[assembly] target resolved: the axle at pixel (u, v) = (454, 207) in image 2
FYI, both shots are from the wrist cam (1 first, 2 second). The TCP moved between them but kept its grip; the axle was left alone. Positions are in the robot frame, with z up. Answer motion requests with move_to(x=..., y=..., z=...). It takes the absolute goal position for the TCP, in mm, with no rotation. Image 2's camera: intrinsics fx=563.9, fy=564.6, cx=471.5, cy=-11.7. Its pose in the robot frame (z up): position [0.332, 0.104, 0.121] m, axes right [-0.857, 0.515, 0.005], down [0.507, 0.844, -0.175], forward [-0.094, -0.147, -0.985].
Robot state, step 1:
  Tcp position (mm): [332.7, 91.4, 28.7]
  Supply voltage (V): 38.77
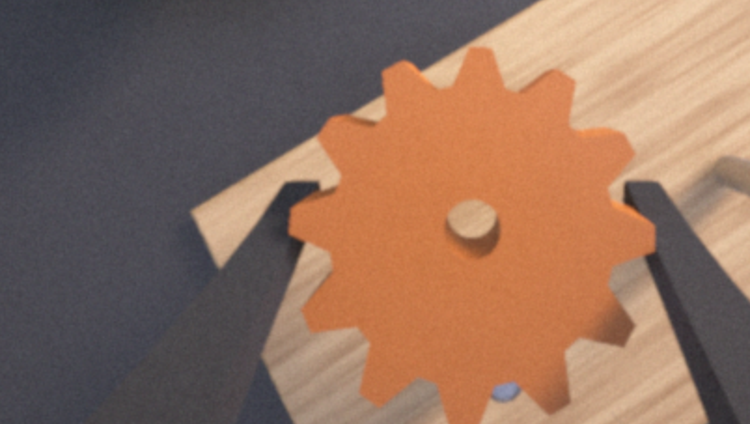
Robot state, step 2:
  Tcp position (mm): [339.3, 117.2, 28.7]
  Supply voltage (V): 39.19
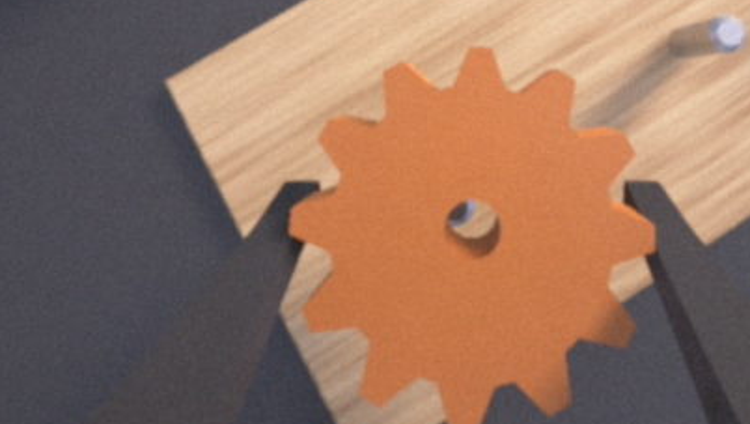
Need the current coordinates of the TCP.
[339.3, 117.2, 28.7]

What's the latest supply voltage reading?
39.19 V
